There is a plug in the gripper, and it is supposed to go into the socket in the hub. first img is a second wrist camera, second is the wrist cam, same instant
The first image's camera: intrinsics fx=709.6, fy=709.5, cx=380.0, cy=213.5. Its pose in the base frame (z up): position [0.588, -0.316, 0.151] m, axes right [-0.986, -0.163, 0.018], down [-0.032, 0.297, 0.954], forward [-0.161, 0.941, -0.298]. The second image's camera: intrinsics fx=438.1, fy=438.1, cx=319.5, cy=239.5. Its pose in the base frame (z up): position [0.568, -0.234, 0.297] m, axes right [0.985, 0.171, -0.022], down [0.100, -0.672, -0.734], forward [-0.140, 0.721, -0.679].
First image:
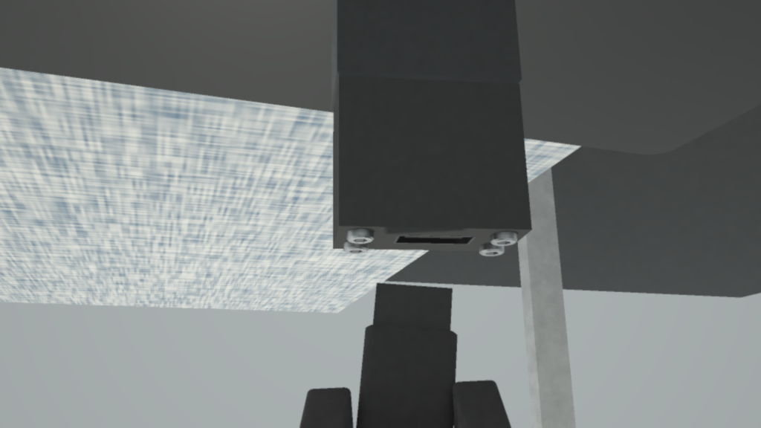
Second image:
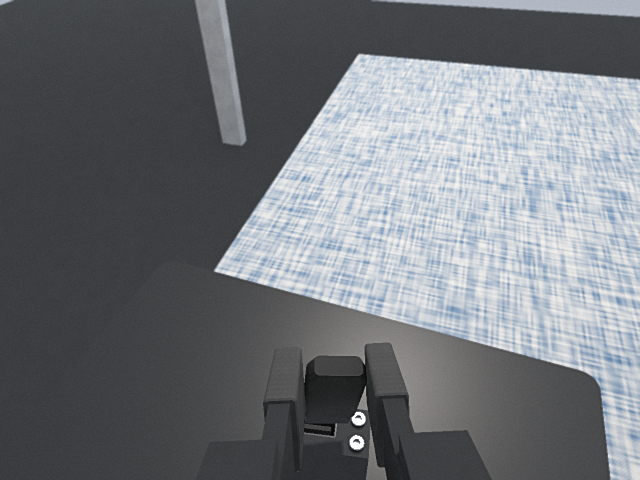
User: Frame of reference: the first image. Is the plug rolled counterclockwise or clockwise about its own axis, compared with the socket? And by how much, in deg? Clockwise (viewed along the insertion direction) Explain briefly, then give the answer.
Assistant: Across its tip, its midline runs from (377, 286) to (451, 291)
Matched to the socket, that would run from (377, 284) to (450, 293)
So it's rolled about 9° counterclockwise
=> Counterclockwise, 9°
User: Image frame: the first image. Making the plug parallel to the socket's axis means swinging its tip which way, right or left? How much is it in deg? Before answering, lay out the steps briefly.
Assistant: Tip at (414, 288)
30 mm back along its center line: (405, 416)
If it were straight, that would be at (418, 417)
The difference has a component of 12.7 px left
At about 4.38 px/mm, that's 12.7 / 4.38 = 2.9 mm
Its back end leans asin(2.9 / 30) = 6° that way, so its tip points right
=> Left, 6°
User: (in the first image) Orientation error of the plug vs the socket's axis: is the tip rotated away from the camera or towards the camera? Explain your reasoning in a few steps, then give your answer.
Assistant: If it were straight, the plug would be seen about 79° from end-on
It's seen about 74° from end-on
Its back end leans 79 - 74 = 5° towards the camera, so its tip points away from the camera
=> Away
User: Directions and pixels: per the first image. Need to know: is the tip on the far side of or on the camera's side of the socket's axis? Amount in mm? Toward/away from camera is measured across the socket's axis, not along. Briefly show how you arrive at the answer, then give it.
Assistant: The first image: tip at (414, 288), socket at (434, 239)
The second image: tip at (326, 415), socket at (314, 426)
Let g be the gap along the axis, d the offset away from the first image's camera, and s the offset to the right in the first image
s ≈ -5.3 mm
In the first image it looks 11.7 mm out along the axis: 0.97 g + 0.26 d = 11.7
In the second image it looks 3.6 mm out along the axis: 0.41 g + 0.91 d + 0.02 s = 3.6
Solving: g = 12.5 mm, d = -1.5 mm
=> Camera's side, 1.5 mm
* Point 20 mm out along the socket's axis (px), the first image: (437, 319)
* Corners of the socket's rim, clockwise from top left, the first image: (399, 235), (473, 237), (466, 243), (395, 242)
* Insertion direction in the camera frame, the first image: [-0.02, -0.95, 0.30]
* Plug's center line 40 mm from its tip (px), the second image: (336, 373)
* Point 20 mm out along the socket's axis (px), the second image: (313, 404)
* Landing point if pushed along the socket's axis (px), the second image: (326, 429)
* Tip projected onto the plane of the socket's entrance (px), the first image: (412, 238)
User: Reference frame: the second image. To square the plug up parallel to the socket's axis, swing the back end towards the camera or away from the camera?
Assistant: Away
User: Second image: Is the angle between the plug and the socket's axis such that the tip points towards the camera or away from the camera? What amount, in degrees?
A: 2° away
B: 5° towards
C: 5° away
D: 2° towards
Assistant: C
